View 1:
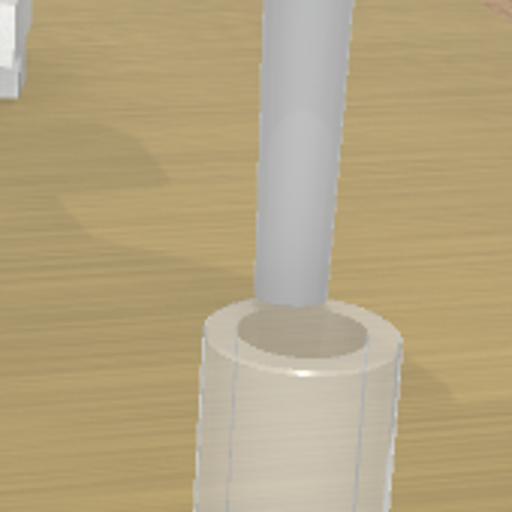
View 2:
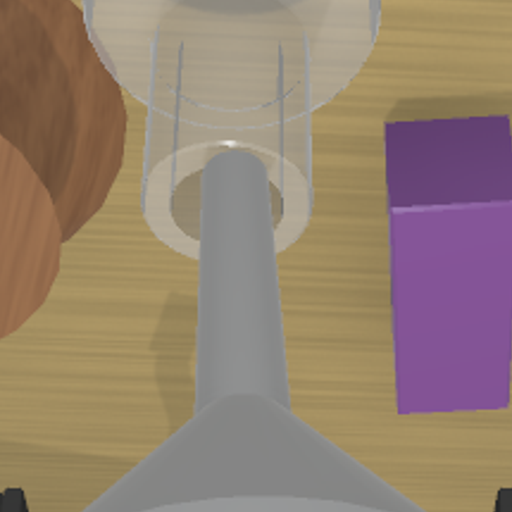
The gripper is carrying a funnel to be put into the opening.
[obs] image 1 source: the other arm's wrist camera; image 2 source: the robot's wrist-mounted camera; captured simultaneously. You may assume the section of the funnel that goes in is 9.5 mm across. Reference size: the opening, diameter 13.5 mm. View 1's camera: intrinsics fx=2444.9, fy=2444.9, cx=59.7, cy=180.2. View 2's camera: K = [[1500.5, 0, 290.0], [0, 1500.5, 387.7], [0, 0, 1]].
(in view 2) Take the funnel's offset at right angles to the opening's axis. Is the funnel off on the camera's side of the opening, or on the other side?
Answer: the camera's side

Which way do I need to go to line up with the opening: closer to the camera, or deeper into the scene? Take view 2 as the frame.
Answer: Deeper into the scene.

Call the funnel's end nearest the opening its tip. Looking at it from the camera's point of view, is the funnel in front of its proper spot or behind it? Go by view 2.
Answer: front

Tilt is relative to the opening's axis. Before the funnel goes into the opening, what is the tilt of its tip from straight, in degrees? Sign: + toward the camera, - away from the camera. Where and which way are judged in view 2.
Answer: -6°

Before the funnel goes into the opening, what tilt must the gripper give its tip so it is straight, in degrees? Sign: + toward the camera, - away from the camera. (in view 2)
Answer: +6°

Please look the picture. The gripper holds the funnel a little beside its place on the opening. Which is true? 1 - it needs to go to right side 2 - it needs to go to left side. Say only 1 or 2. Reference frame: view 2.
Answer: 2

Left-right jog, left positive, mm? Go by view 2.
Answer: 0.8 mm

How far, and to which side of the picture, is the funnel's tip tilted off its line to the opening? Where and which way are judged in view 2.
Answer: 2° to the left

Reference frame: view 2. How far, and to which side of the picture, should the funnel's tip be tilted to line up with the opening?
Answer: 2° to the right

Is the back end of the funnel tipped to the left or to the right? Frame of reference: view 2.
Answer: right
